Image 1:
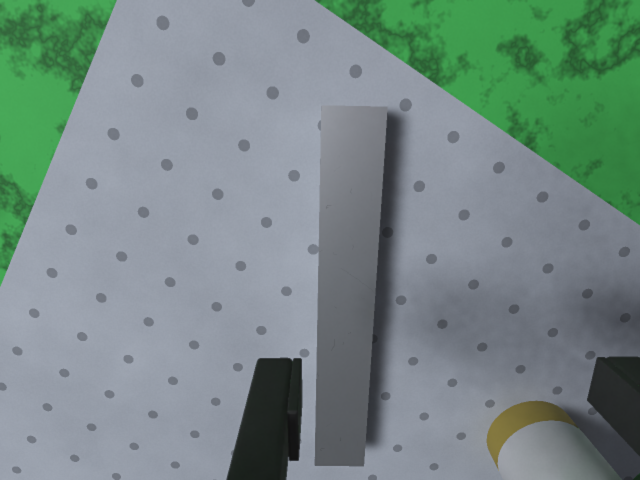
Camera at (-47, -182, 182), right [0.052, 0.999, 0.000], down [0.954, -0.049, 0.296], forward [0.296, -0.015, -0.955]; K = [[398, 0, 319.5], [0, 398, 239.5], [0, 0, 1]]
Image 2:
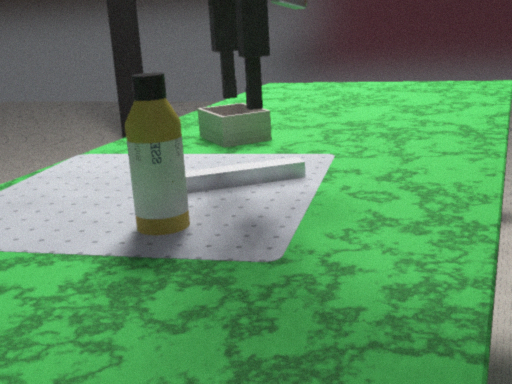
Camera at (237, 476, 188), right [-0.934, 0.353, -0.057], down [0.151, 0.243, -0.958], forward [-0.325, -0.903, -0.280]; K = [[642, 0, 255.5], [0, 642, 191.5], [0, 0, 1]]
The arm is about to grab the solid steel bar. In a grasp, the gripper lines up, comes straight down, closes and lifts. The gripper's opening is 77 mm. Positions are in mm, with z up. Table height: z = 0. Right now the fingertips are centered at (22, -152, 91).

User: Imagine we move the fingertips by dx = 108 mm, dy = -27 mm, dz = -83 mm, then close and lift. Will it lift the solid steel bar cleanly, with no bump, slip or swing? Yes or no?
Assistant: No

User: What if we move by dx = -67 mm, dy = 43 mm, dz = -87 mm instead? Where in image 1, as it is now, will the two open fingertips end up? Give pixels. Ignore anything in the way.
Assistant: (401, 111) and (582, 111)

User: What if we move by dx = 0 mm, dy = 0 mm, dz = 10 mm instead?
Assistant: (300, 406) and (617, 404)

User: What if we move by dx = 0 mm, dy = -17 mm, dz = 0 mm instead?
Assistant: (239, 382) and (526, 381)

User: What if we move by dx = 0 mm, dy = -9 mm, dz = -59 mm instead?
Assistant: (285, 289) and (473, 288)

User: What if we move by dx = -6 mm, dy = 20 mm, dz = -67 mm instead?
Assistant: (356, 264) and (538, 264)
